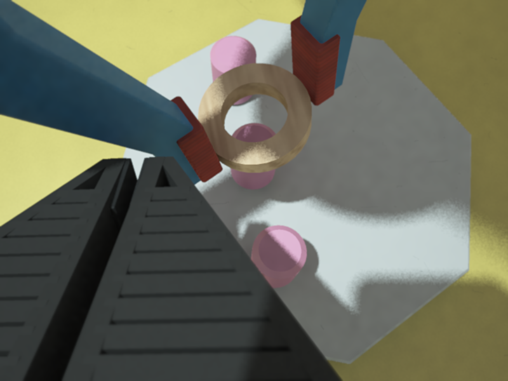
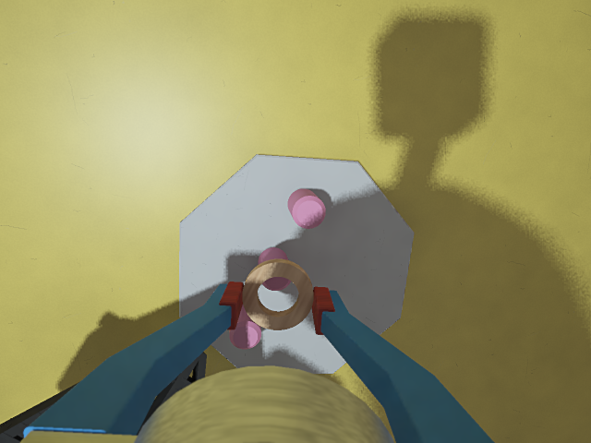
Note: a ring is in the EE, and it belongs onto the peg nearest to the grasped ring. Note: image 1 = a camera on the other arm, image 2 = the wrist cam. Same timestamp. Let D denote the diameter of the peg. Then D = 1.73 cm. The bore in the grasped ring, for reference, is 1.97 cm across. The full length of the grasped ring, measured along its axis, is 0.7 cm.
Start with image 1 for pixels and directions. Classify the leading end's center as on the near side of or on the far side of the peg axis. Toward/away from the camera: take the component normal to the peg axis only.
near side
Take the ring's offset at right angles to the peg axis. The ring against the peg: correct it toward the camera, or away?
away
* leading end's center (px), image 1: (256, 122)
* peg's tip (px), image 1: (254, 142)
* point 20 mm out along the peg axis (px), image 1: (256, 112)
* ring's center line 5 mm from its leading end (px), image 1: (254, 114)
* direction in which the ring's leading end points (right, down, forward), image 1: [0.11, 0.33, 0.94]
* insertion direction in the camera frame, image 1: [-0.03, 0.34, 0.94]
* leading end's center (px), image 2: (278, 292)
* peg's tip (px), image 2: (276, 277)
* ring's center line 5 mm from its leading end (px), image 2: (278, 295)
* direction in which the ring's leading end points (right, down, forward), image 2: [-0.02, -0.17, 0.98]
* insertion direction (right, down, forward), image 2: [-0.13, -0.25, 0.96]
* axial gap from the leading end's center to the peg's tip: 16.0 mm
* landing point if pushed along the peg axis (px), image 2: (275, 278)
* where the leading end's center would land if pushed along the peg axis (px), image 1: (254, 145)
